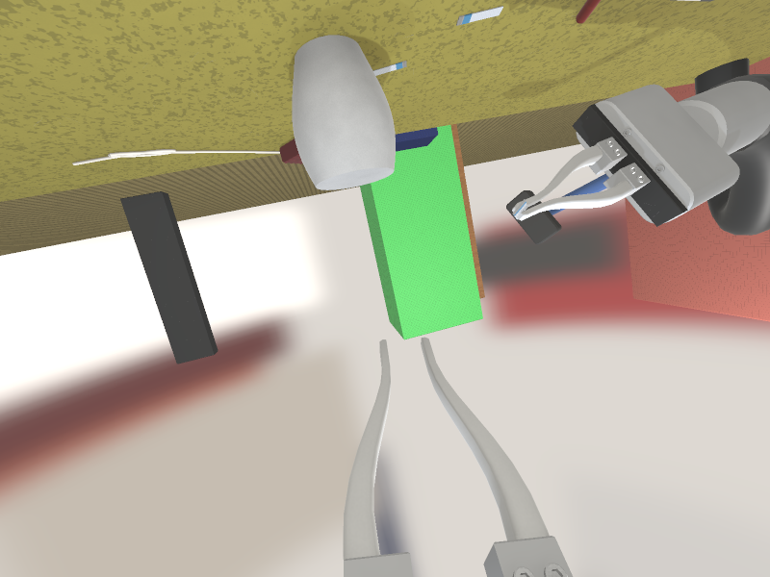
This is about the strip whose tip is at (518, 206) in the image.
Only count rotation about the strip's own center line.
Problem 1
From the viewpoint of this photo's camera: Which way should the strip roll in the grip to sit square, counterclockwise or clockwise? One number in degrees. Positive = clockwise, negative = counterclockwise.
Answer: 17
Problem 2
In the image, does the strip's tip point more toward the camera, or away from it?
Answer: Toward
